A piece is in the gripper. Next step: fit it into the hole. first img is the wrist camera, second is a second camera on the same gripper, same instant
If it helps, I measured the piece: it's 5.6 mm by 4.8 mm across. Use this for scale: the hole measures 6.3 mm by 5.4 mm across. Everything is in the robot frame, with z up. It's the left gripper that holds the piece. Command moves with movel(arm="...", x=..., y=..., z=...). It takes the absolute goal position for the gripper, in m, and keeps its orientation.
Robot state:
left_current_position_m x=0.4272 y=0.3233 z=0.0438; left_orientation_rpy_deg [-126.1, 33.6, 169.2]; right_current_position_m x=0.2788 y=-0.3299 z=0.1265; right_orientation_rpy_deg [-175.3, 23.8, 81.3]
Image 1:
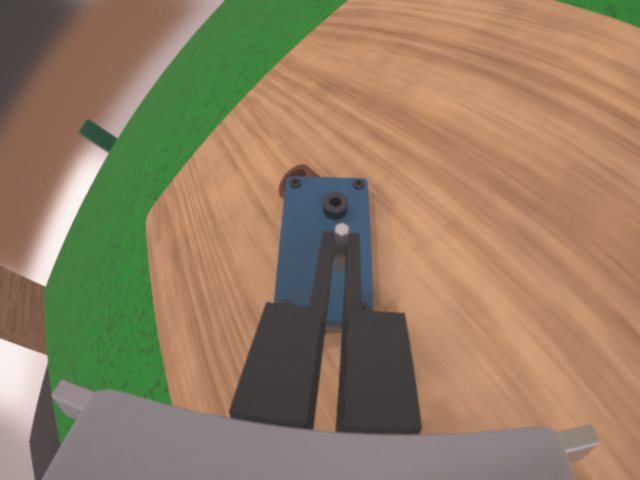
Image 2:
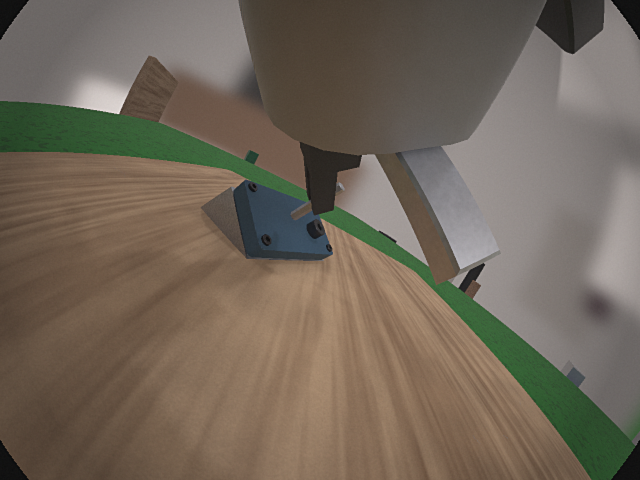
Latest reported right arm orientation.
[-175.3, 23.8, 81.3]
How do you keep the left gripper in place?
movel(arm="left", x=0.4272, y=0.3233, z=0.0438)
